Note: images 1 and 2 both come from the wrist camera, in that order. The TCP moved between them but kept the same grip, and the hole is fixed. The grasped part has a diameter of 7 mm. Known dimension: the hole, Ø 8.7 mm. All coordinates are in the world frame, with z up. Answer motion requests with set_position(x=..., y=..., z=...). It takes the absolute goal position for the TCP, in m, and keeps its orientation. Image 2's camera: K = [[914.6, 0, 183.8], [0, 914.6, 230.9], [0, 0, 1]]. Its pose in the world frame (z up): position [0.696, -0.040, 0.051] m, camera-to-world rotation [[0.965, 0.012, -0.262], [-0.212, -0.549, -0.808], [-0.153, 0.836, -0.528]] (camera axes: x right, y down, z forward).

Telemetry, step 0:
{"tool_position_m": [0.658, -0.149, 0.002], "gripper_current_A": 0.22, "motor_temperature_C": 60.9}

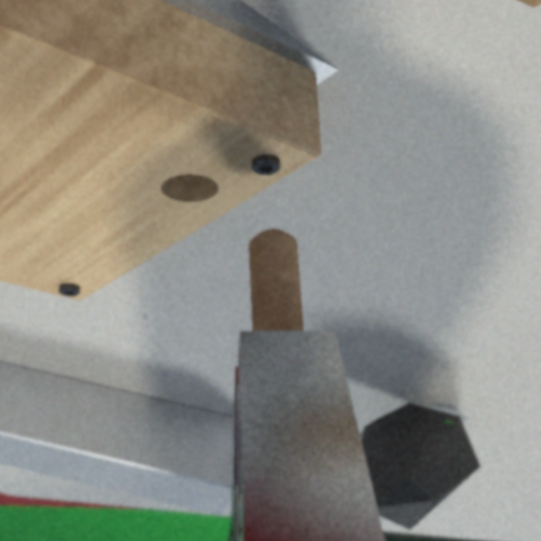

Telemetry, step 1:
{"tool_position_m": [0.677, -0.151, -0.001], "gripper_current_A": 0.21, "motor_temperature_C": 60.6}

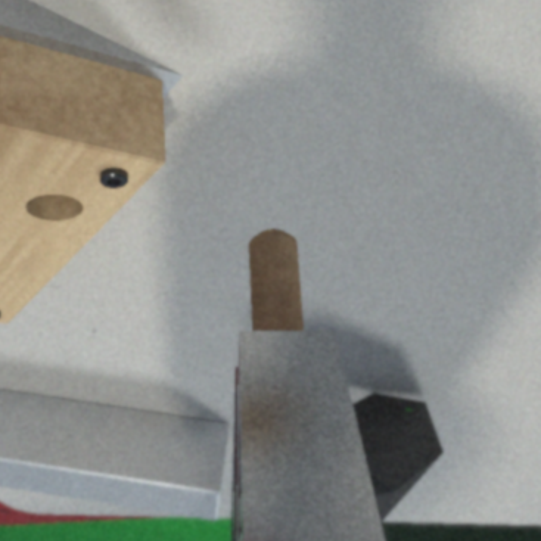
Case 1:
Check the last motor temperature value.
60.6 C
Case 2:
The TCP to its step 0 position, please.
set_position(x=0.658, y=-0.149, z=0.002)
